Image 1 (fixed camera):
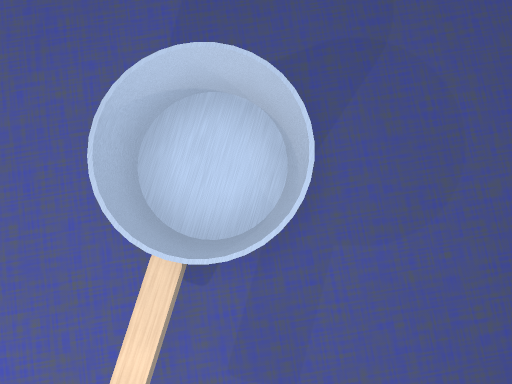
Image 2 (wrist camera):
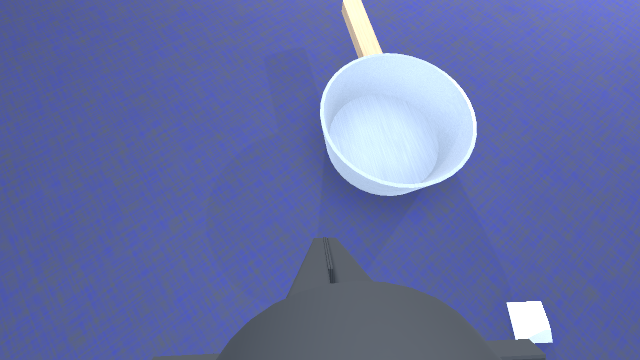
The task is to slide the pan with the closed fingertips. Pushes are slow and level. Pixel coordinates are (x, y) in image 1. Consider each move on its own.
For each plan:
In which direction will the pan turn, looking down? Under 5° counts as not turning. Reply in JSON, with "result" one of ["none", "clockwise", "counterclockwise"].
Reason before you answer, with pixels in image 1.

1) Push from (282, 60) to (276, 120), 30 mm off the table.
Center of mass: (207, 166)
Looking along the push, its line passes 51 mm left of the center of mass.
Pushing on the left turns it clockwise.
Answer: {"result": "clockwise"}

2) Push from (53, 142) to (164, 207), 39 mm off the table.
Center of mass: (207, 166)
Looking along the push, its line passes 43 mm right of the center of mass.
Pushing on the right turns it counterclockwise.
Answer: {"result": "counterclockwise"}
